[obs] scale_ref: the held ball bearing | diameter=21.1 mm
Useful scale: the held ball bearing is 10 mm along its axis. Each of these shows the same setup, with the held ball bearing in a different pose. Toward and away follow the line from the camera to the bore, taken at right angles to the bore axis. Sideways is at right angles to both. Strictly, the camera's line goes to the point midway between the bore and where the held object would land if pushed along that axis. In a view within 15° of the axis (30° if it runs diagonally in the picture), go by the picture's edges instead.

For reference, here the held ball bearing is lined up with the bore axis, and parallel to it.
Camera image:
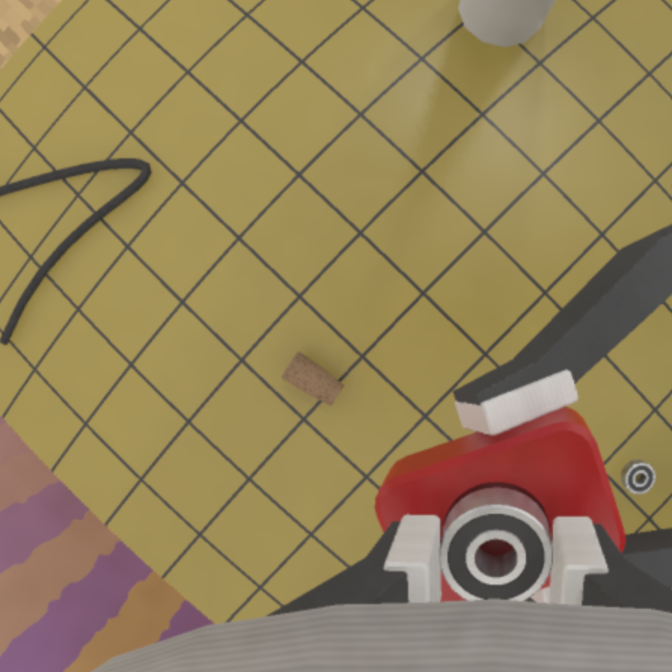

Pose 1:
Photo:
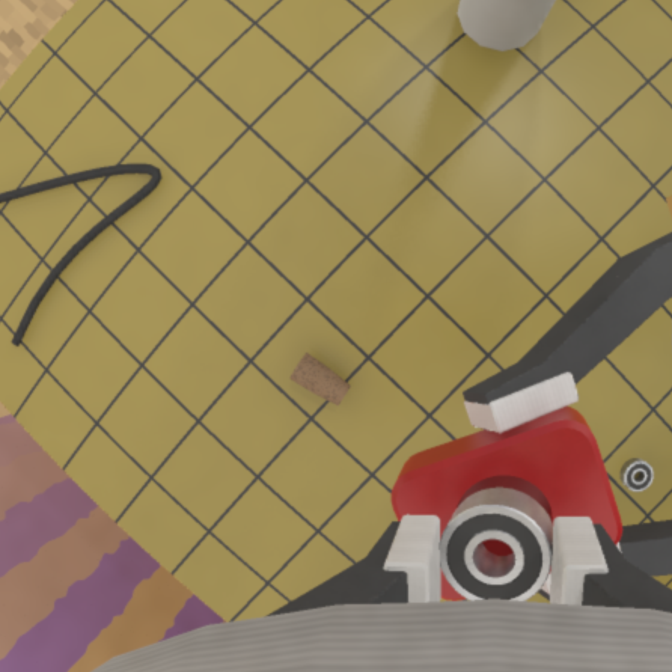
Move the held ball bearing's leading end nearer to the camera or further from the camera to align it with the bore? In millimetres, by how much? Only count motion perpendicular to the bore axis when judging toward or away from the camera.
further, 2.3 mm
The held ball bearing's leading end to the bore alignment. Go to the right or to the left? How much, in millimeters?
right, 0.5 mm
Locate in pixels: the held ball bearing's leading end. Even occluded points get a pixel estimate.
[501, 537]
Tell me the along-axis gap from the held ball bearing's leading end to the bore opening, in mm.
13.7 mm

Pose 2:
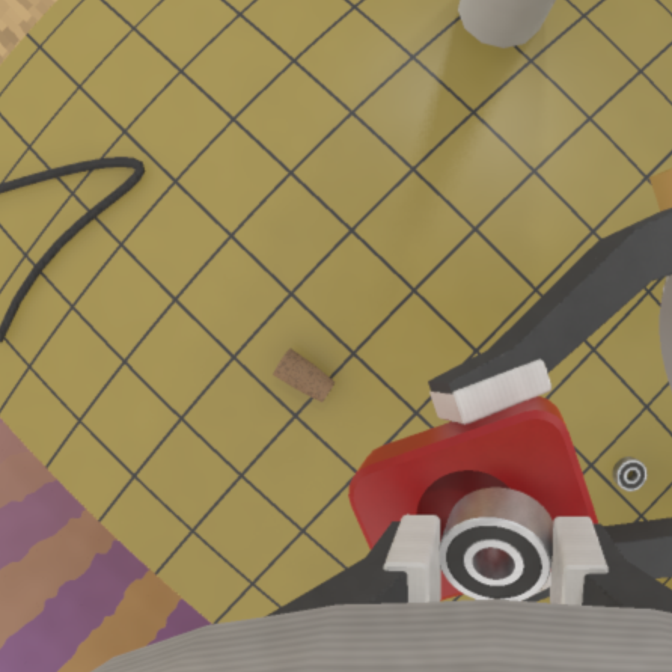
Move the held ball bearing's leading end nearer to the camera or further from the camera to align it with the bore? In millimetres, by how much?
nearer, 0.2 mm
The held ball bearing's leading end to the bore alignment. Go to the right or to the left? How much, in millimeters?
left, 6.5 mm
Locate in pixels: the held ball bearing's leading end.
[501, 532]
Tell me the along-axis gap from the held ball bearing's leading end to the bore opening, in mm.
4.4 mm

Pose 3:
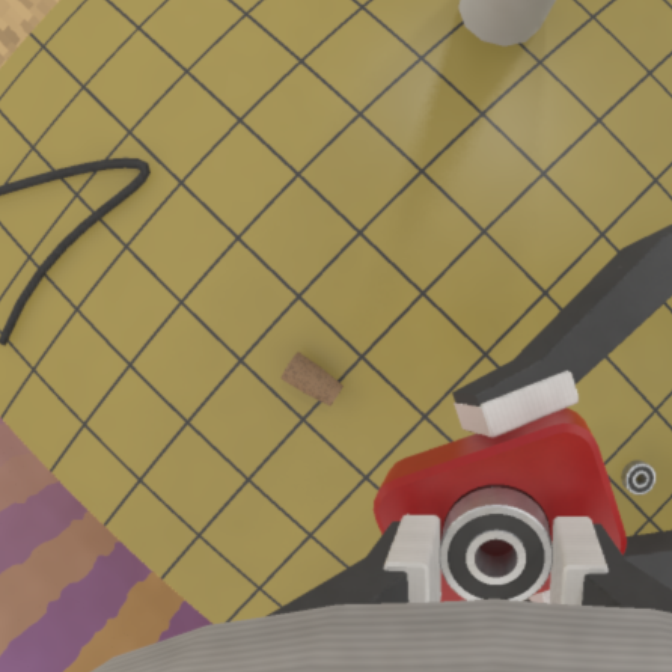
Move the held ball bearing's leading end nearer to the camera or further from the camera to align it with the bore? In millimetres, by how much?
0.0 mm
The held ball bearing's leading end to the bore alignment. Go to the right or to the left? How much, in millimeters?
0.0 mm
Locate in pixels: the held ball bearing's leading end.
[496, 537]
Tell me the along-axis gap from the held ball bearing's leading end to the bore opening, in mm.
1.3 mm

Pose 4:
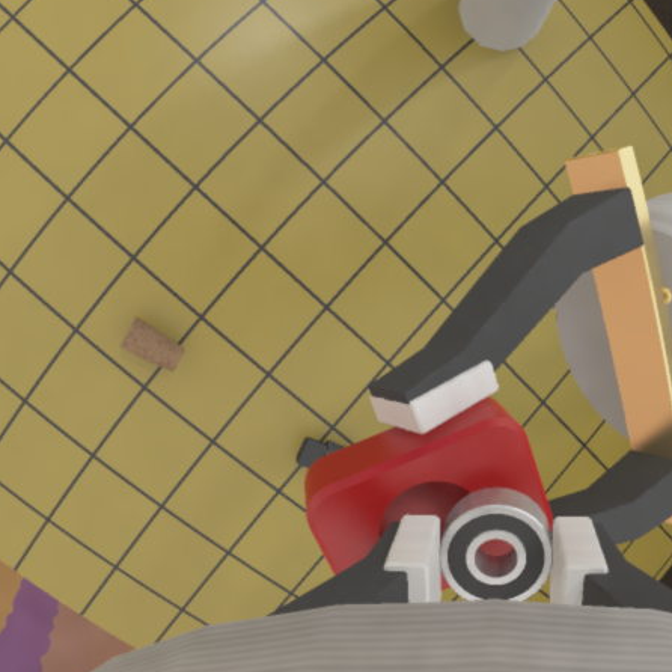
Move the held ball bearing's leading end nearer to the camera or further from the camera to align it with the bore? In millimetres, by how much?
nearer, 4.7 mm
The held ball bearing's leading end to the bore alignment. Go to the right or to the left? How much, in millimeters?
left, 10.6 mm
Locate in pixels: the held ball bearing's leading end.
[496, 537]
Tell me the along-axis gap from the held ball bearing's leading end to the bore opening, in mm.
6.2 mm

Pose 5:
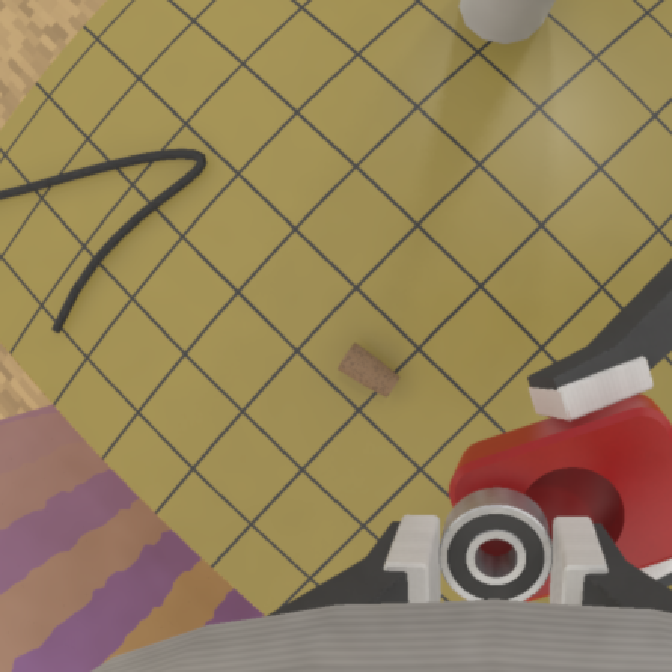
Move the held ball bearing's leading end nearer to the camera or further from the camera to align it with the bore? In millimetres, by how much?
nearer, 3.5 mm
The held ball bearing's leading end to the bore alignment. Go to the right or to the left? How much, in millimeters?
right, 14.6 mm
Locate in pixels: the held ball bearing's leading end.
[496, 537]
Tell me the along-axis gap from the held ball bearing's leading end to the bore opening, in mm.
3.5 mm

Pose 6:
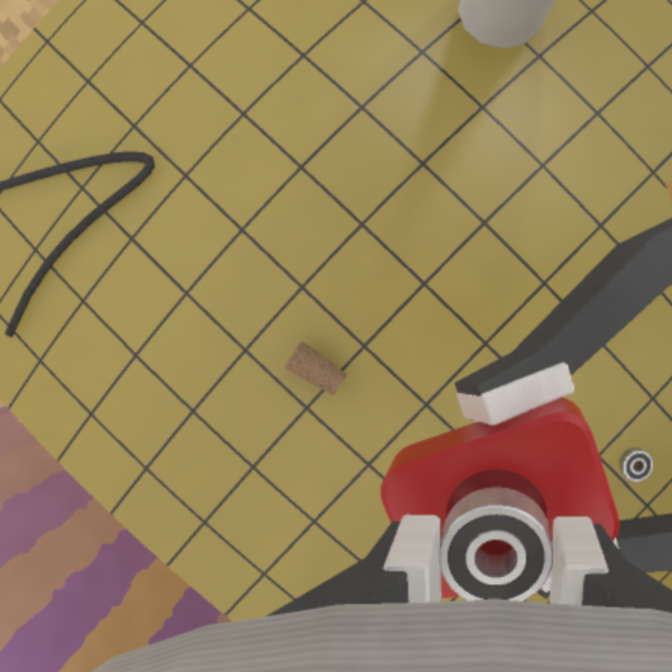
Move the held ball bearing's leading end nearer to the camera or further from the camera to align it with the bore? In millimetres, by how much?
nearer, 0.1 mm
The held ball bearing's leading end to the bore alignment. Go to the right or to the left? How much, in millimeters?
left, 0.1 mm
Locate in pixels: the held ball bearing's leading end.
[496, 537]
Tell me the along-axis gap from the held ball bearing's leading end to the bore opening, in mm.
9.8 mm
